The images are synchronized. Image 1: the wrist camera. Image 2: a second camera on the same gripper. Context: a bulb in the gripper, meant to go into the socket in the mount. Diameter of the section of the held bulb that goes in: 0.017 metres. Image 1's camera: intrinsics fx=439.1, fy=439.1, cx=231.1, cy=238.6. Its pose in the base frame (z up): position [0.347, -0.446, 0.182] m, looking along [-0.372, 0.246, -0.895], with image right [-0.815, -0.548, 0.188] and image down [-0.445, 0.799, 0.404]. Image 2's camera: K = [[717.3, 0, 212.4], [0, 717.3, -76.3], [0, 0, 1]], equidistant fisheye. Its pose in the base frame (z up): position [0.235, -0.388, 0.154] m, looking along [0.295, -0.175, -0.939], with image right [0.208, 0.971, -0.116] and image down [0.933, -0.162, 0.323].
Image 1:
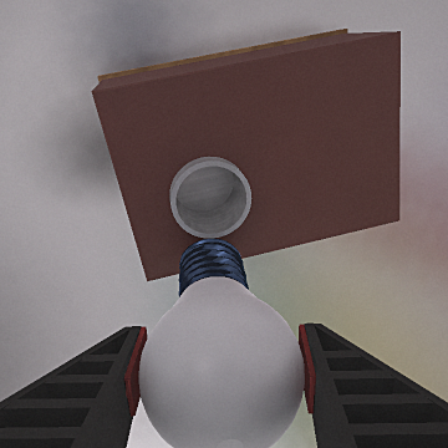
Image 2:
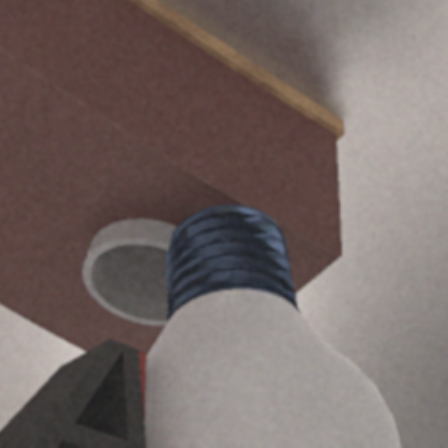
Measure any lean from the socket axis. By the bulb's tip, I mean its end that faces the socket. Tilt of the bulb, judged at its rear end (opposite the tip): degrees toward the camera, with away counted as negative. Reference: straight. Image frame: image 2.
3.6°
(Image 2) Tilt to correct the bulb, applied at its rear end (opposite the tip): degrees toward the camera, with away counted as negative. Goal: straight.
-3.6°
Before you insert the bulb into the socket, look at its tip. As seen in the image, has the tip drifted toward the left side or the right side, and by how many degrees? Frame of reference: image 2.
The left side, 8.6 degrees
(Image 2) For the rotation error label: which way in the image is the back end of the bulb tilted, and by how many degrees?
Right, 8.6°
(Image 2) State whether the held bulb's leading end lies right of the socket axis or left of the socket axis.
Right
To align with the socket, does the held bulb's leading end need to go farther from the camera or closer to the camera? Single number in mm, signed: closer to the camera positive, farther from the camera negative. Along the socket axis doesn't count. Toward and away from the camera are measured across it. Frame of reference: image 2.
-13
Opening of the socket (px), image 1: (211, 201)
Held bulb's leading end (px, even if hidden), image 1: (210, 263)
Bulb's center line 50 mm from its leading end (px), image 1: (228, 435)
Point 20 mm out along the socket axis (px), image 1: (225, 232)
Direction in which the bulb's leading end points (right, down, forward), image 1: [-0.10, -0.53, 0.84]
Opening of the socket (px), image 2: (147, 284)
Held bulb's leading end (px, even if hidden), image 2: (226, 246)
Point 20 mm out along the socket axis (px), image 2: (120, 386)
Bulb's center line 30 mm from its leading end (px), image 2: (242, 419)
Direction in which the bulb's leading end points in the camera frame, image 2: [-0.04, -0.29, 0.96]
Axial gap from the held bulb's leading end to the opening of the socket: 1 mm
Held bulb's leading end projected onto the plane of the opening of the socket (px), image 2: (227, 239)
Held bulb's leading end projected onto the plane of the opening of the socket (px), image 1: (210, 261)
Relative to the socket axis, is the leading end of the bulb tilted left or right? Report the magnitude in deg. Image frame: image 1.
Right, 7.2 degrees
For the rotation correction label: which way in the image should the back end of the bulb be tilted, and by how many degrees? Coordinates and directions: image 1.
Right, 7.2°
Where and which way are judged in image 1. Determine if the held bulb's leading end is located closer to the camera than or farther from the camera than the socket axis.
Farther
